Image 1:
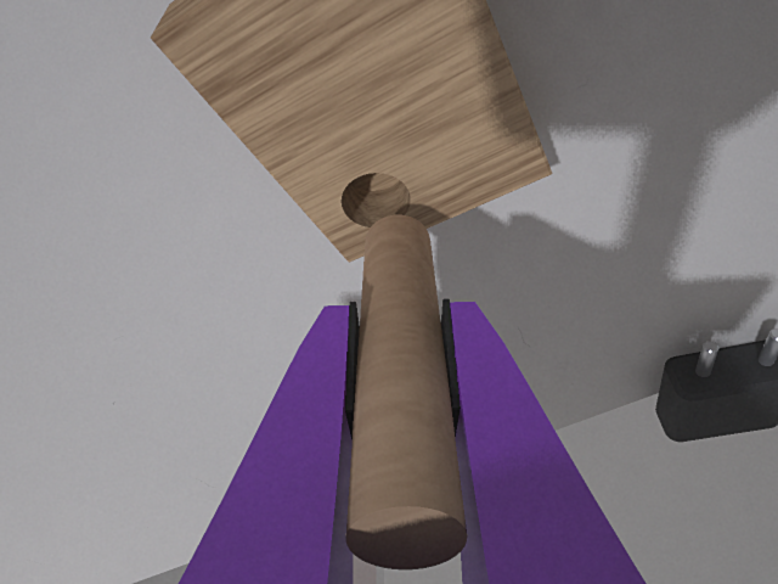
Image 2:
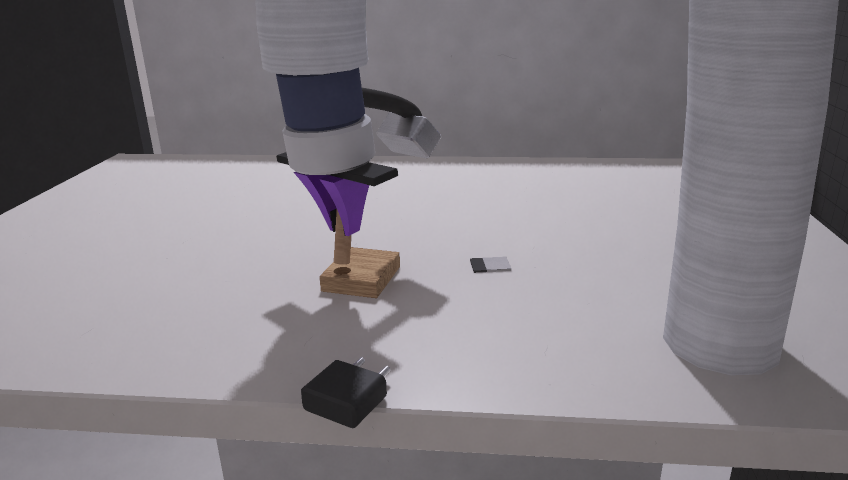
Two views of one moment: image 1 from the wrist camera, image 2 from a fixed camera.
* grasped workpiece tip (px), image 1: (397, 243)
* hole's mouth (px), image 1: (375, 201)
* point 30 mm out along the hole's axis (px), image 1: (381, 317)
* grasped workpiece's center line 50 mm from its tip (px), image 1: (404, 465)
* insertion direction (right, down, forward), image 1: [-0.05, -0.75, 0.66]
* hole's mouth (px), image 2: (342, 270)
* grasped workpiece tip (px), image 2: (341, 262)
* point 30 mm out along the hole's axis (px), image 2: (339, 236)
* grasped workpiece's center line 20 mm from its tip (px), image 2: (343, 237)
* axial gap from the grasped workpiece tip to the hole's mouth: 9.7 mm
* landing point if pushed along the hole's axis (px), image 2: (342, 273)
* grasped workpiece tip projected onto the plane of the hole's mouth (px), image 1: (394, 211)

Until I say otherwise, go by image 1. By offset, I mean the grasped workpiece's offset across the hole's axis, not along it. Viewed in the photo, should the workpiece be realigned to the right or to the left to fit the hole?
Left

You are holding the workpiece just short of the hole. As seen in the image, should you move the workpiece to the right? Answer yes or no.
No

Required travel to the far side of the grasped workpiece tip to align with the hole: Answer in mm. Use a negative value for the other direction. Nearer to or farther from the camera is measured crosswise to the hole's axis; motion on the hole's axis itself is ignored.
-2.8

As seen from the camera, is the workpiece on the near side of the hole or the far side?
far

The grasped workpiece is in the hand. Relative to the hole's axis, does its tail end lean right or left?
left

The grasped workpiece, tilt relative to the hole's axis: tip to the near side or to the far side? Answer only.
far side

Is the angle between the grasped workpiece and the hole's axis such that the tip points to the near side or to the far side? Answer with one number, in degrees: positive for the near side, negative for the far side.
-12
